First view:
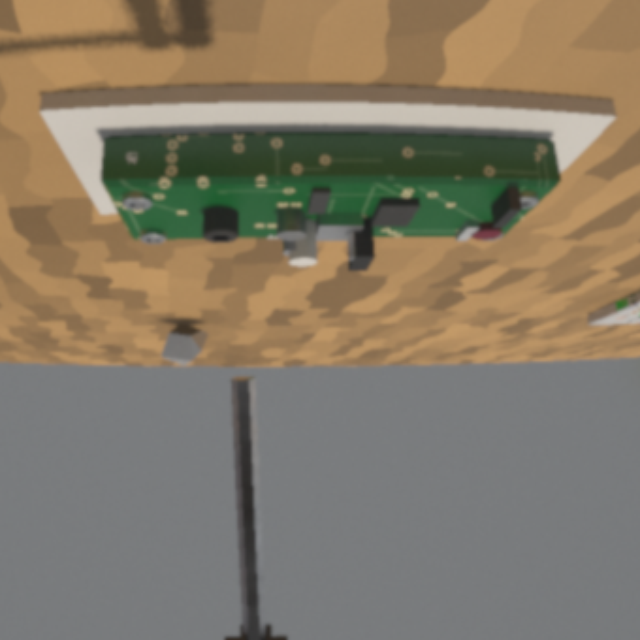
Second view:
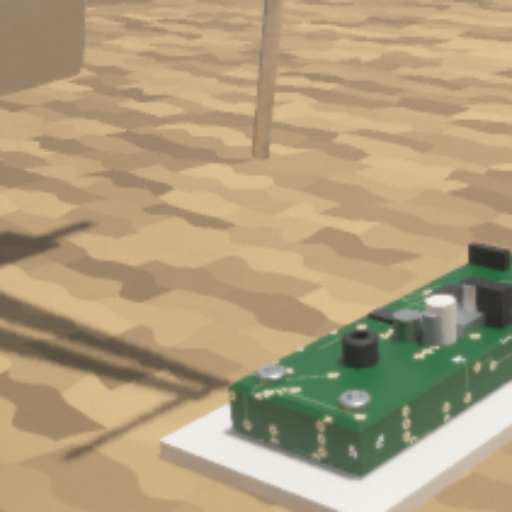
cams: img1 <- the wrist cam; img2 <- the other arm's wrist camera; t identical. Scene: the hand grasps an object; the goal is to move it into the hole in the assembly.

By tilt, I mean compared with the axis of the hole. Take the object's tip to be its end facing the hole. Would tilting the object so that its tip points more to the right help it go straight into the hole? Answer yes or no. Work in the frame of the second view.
yes
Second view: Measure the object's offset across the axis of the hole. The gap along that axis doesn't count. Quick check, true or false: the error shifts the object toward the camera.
False
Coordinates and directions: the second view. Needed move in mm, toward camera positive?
21 mm
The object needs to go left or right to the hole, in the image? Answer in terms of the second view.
Right
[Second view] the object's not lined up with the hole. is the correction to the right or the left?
to the right
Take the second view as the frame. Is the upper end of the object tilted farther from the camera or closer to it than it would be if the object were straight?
closer
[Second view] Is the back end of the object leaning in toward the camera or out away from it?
toward
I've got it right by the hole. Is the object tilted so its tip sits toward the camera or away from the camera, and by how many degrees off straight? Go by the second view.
Tip away from the camera, 7.4°
